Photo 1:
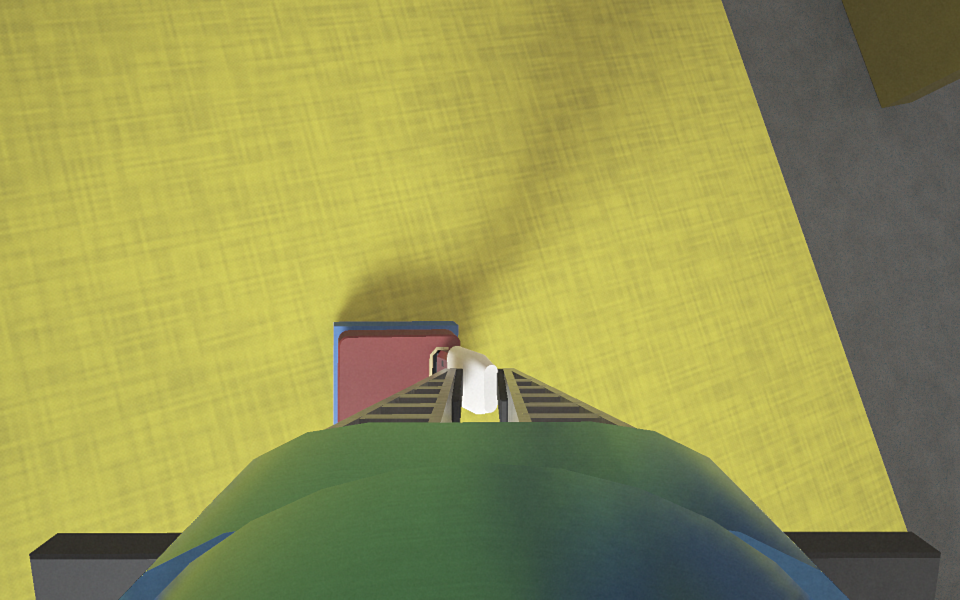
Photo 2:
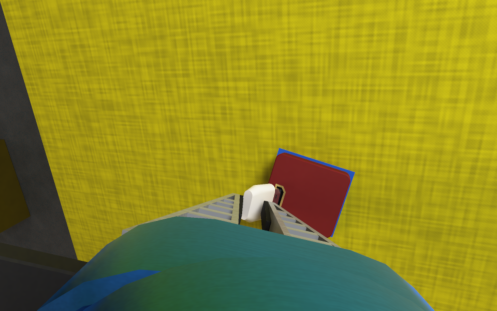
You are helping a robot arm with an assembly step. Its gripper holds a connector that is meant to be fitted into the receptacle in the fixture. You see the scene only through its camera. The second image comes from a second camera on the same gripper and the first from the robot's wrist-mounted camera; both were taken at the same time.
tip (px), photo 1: (441, 368)
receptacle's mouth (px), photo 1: (438, 368)
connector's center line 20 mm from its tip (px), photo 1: (472, 381)
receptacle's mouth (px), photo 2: (277, 198)
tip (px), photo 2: (275, 199)
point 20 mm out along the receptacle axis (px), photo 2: (270, 206)
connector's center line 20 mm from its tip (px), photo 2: (256, 203)
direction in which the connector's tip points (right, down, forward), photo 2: [0.58, 0.02, 0.81]
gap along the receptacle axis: 1.9 mm
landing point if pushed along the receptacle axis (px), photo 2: (275, 199)
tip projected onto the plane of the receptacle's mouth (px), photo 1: (440, 366)
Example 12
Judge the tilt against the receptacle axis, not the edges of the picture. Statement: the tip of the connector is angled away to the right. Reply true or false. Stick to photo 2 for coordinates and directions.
true
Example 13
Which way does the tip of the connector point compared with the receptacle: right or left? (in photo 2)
Right
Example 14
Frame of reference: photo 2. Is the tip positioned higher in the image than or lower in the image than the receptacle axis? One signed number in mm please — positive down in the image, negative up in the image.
0.4
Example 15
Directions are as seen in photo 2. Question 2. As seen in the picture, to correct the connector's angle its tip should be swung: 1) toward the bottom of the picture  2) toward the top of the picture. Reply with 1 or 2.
2
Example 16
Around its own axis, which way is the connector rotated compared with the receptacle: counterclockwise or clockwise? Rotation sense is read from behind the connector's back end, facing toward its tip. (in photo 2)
counterclockwise
